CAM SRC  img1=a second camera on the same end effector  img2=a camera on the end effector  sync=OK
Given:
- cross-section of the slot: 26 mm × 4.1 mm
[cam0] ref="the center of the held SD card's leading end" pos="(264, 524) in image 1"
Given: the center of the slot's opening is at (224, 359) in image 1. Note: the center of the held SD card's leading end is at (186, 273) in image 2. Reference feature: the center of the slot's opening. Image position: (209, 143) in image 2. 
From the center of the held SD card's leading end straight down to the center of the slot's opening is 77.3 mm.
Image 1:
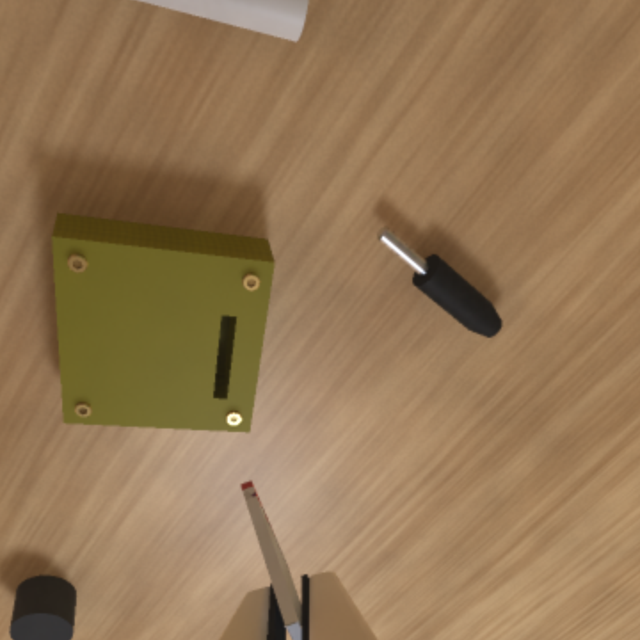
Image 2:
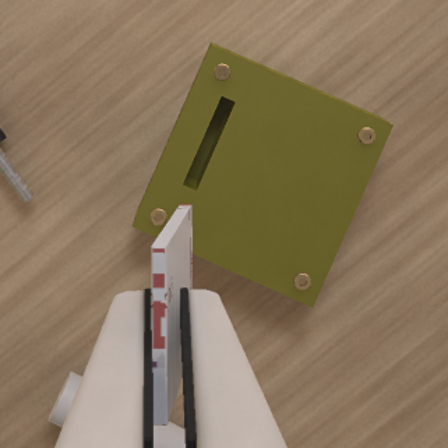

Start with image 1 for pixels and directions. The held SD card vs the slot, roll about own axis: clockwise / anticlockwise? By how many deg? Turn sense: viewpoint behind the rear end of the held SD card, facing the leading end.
Anticlockwise, 24°
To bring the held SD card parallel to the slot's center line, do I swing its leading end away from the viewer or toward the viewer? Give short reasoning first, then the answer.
If it were straight, the held SD card would be seen about 44° from end-on
It's seen about 47° from end-on
Its rear end leans 47 - 44 = 3° away from the viewer, so its leading end points toward the viewer
Answer: Away
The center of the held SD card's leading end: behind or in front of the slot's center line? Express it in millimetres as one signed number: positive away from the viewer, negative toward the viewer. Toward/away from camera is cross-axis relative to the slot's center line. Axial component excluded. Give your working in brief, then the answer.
Leading end at (264, 524), slot at (224, 359)
Gap along the axis ≈ 77.3 mm
Pushed straight in, it lands at (230, 324)
Its miss has a component of 33.9 px toward the viewer
Scale that way ≈ 3.32 px/mm
Offset = 33.9 / 3.32 = 10.2 mm
Answer: -10.2
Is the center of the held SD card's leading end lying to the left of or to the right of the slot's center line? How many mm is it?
Right, 3.0 mm
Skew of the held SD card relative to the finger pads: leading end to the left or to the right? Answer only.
Left
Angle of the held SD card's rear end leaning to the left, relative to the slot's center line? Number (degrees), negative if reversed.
-6
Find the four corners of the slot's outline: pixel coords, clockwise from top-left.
(221, 315), (236, 316), (227, 399), (213, 398)
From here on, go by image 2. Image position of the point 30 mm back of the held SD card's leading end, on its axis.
(161, 330)
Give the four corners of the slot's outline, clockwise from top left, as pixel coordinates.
(221, 95), (235, 102), (196, 190), (182, 184)
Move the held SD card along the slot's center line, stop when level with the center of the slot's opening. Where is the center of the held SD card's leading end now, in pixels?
(191, 178)
